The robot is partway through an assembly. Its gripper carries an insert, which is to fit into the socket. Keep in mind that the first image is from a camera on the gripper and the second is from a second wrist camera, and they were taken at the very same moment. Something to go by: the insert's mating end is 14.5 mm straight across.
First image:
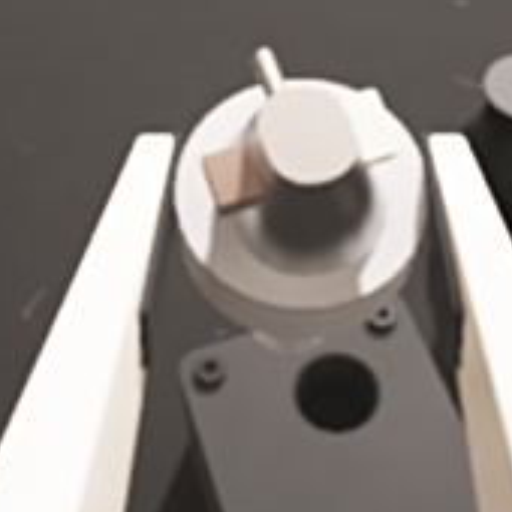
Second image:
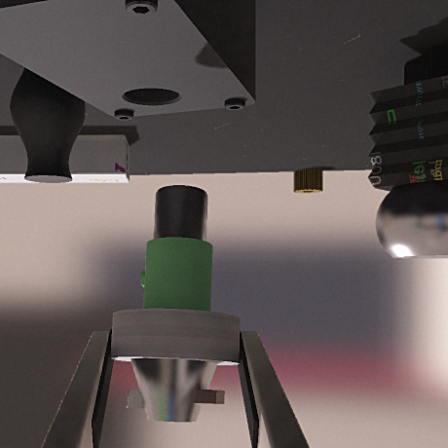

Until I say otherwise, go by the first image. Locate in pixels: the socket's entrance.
(336, 392)
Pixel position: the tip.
(290, 312)
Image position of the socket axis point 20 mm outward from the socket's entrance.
(338, 336)
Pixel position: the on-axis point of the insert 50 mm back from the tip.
(303, 175)
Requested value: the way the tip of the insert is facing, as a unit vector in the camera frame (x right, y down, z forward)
[-0.04, 0.54, 0.84]
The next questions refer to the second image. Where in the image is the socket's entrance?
(151, 97)
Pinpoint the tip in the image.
(181, 193)
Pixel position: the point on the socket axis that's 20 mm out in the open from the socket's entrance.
(152, 170)
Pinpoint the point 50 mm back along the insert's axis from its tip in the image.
(174, 375)
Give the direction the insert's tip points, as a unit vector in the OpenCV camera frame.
[0.04, -0.99, 0.16]
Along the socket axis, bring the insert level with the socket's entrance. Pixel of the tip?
(181, 98)
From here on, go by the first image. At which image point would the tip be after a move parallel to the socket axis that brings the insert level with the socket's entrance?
(291, 387)
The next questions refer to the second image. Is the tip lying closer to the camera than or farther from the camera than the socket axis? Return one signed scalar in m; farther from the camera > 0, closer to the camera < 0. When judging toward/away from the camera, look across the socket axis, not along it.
+0.0009
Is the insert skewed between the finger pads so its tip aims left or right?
right
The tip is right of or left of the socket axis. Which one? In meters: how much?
right, 0.0082 m
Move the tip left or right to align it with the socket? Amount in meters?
left, 0.0082 m
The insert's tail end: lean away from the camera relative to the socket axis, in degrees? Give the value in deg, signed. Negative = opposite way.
-10
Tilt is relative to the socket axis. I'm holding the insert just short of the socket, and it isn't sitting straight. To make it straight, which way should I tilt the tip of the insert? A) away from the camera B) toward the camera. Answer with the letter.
B
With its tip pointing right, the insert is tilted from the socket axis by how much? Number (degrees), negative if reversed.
+3
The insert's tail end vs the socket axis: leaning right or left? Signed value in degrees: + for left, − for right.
+3
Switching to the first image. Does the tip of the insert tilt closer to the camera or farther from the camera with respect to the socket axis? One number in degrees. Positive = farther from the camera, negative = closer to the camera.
+10
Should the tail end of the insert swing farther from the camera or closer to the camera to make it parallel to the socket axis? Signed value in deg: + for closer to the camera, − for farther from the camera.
-10
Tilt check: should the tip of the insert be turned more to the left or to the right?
right
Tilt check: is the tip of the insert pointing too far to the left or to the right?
left
